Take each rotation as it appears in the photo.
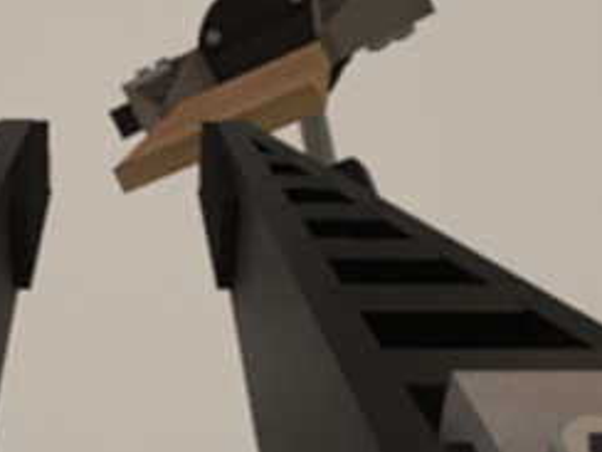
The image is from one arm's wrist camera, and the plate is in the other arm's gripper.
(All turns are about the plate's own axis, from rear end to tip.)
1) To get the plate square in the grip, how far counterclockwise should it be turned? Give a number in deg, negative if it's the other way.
2
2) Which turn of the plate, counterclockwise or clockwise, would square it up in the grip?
counterclockwise
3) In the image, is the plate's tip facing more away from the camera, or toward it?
toward
